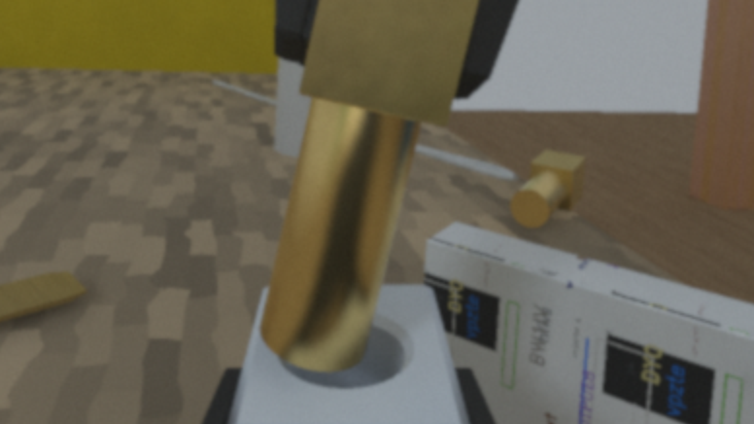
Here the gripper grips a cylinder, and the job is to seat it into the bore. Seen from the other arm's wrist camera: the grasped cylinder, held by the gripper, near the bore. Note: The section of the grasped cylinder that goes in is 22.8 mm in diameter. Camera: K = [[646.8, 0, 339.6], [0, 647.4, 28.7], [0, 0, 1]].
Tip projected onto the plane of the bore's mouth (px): (313, 349)
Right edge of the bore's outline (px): (405, 344)
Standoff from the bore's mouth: 2.8 mm
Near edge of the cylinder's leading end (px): (311, 370)
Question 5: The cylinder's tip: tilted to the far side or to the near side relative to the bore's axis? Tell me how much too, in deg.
1 degree to the far side
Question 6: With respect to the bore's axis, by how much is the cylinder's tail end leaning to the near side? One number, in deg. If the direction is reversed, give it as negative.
1
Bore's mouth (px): (345, 345)
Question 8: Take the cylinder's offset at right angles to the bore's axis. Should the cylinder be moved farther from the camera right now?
Yes
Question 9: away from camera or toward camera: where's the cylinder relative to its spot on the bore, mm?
toward camera, 1.3 mm
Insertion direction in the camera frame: [0.01, 1.00, 0.08]
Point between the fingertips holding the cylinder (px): (375, 70)
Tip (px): (312, 336)
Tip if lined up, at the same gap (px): (345, 332)
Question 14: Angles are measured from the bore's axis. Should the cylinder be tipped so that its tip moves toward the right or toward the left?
Its tip should move toward the right.
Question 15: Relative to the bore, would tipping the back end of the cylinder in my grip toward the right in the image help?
No
